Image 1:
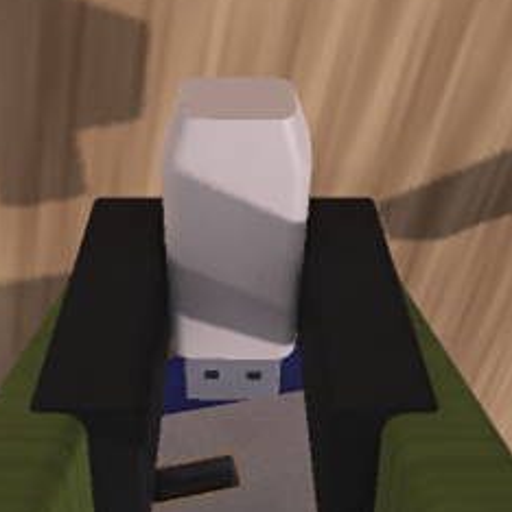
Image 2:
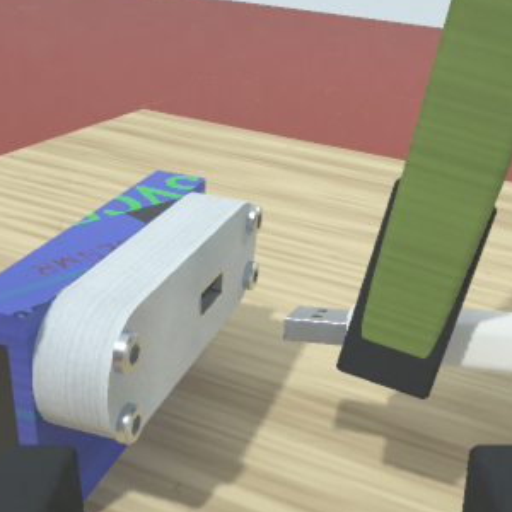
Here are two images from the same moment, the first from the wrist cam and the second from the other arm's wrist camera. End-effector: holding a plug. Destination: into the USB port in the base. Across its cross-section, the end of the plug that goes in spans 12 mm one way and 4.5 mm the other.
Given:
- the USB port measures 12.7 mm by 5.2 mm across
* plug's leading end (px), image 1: (232, 385)
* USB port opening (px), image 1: (193, 478)
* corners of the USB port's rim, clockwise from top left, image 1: (146, 471), (232, 454), (240, 485), (152, 504)
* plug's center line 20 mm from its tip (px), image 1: (234, 287)
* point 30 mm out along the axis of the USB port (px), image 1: (195, 330)
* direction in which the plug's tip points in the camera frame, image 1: [-0.01, 0.79, 0.61]
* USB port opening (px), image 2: (211, 293)
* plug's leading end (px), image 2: (290, 322)
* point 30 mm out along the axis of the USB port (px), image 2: (353, 322)
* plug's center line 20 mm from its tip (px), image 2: (393, 331)
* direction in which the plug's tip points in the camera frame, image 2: [-0.97, -0.10, 0.23]
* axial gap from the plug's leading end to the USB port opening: 18.5 mm
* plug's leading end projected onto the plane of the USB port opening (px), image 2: (202, 303)
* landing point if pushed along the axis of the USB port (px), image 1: (228, 471)
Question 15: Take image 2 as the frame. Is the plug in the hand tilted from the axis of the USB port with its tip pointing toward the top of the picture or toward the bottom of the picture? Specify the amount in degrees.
down, 6°
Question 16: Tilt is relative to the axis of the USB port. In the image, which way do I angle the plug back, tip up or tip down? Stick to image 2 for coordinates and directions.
Tip up
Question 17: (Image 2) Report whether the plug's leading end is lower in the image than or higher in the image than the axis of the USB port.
lower
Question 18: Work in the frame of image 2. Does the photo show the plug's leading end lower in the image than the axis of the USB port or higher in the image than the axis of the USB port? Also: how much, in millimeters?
lower, 2.5 mm
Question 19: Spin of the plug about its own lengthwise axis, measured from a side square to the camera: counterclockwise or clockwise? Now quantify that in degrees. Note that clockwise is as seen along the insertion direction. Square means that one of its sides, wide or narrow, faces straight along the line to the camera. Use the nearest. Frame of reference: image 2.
counterclockwise, 14°
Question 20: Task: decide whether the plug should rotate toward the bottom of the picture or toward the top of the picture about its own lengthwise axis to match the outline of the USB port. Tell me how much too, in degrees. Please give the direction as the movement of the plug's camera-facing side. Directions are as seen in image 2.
down, 14°
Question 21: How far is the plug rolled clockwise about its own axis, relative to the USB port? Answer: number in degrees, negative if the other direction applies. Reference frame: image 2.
14
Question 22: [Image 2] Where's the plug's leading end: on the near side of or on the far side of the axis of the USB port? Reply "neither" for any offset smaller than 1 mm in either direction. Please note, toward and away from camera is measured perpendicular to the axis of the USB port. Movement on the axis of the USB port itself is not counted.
near side
